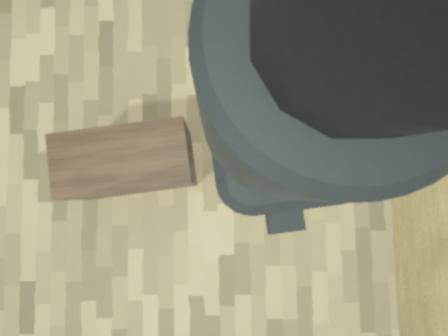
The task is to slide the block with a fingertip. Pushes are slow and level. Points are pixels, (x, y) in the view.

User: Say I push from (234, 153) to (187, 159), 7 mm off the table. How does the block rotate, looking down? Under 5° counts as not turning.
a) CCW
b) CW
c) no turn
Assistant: c
